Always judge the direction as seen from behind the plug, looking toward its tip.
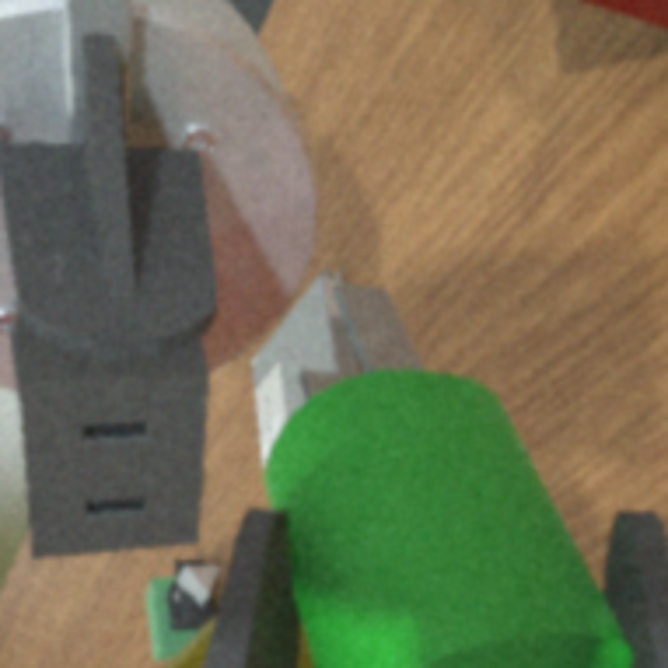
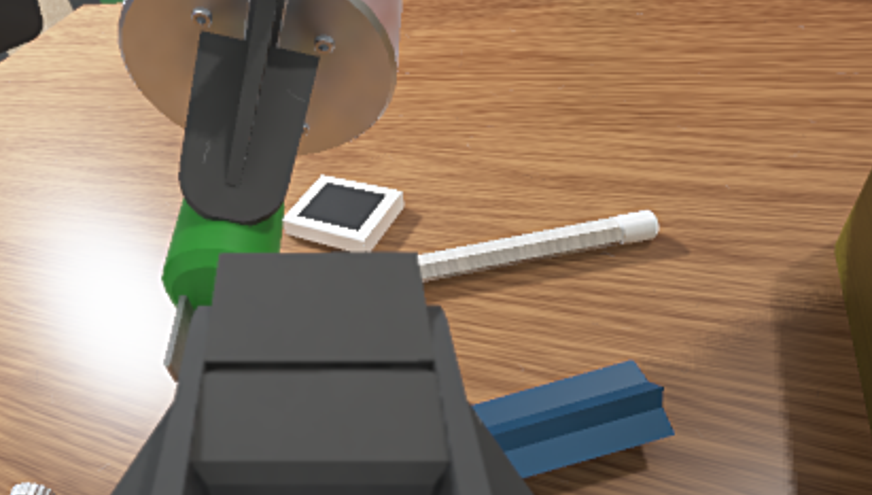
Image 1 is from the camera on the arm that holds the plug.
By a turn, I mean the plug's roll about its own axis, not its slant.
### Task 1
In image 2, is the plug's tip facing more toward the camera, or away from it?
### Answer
Toward
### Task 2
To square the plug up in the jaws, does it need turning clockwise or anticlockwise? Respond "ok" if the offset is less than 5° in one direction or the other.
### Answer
Anticlockwise
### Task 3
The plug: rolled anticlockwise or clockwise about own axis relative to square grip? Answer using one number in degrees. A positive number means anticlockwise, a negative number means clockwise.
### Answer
-23
